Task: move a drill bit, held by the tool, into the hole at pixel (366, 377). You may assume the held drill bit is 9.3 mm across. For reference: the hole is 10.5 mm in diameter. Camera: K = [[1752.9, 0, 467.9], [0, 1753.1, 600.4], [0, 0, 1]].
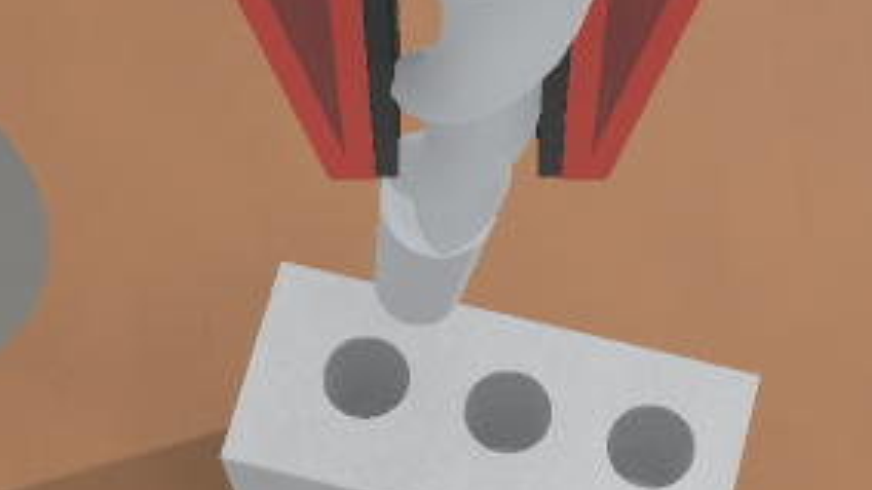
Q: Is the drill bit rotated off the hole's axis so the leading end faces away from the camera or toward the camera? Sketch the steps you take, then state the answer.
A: Leading end at (418, 282)
50 mm back along its center line: (441, 192)
If it were straight, that would be at (401, 4)
The difference has a component of 174.7 px toward the camera
At about 11.51 px/mm, that's 174.7 / 11.51 = 15.2 mm
Its rear end leans asin(15.2 / 50) = 18° that way, so its leading end points away from the camera
So: away
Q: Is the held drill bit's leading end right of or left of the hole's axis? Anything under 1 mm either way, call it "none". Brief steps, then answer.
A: Leading end at (418, 282), hole at (366, 377)
Gap along the axis ≈ 25.2 mm
Pushed straight in, it lands at (424, 374)
Its miss has a component of 58.1 px right
Scale that way ≈ 8.38 px/mm
Offset = 58.1 / 8.38 = 6.9 mm
So: right
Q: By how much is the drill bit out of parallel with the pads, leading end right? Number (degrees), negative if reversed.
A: -4
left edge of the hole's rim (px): (322, 381)
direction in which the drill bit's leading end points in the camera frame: [-0.06, -0.04, 1.00]
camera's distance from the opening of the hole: 21.1 cm
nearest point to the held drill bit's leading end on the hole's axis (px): (352, 285)
